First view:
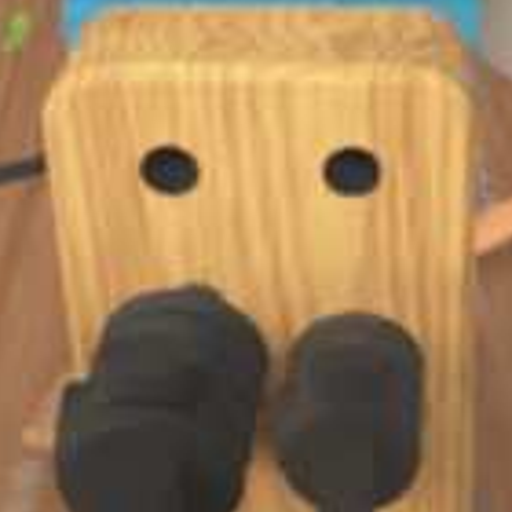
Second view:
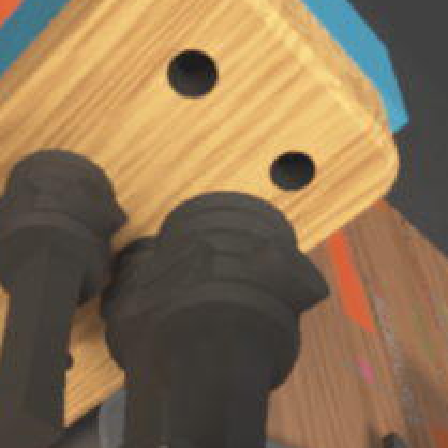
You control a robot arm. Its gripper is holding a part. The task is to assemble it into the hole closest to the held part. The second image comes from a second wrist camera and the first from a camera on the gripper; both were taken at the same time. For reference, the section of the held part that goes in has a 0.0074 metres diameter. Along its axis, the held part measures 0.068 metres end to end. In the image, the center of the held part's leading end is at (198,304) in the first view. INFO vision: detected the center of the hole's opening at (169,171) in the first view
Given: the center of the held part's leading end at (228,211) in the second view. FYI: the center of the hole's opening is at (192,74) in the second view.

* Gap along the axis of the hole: 29.3 mm
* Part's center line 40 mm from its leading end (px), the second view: (218,414)
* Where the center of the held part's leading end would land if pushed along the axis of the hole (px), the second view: (224,110)
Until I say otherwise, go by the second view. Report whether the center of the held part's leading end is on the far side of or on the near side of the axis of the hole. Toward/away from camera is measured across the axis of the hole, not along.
Far side
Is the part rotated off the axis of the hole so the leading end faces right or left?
Right
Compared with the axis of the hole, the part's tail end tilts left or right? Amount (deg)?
Left, 3°
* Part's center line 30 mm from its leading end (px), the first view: (147,490)
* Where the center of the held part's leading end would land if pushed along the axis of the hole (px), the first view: (229,175)
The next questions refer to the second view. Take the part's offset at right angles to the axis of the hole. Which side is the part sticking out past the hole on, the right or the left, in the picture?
right
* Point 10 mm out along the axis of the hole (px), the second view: (192,105)
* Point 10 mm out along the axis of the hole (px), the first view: (157,211)
